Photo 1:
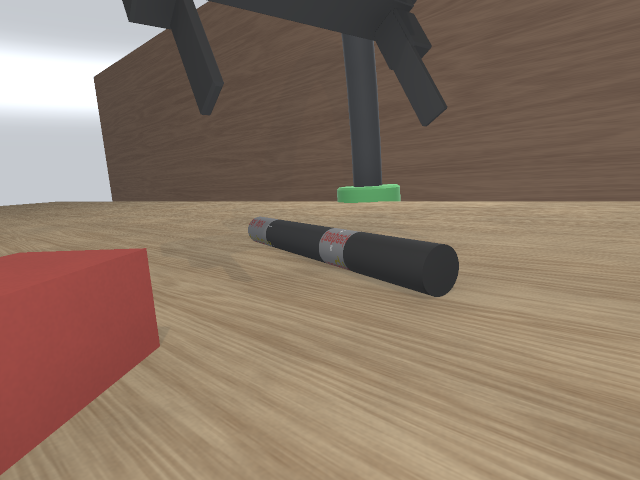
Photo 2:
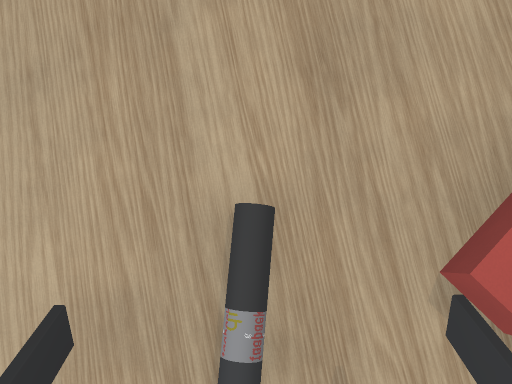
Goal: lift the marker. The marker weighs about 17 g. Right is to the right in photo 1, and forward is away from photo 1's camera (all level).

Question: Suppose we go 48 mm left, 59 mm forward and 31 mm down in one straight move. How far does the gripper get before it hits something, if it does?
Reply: All the way
